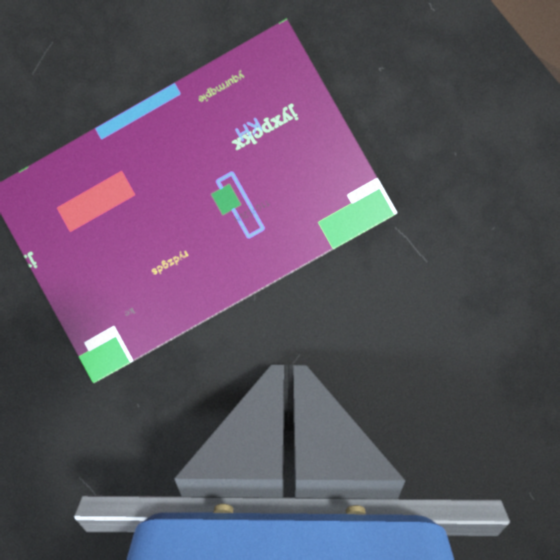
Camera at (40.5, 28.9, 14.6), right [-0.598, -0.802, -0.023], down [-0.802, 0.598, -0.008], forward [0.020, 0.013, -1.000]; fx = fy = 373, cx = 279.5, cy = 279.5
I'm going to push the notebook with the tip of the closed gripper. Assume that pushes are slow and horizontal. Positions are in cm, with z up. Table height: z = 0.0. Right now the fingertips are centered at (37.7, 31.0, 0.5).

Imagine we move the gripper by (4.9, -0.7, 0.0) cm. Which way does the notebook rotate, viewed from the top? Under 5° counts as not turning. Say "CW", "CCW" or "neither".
neither

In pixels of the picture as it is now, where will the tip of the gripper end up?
(226, 258)

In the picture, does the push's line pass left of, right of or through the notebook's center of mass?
Through it
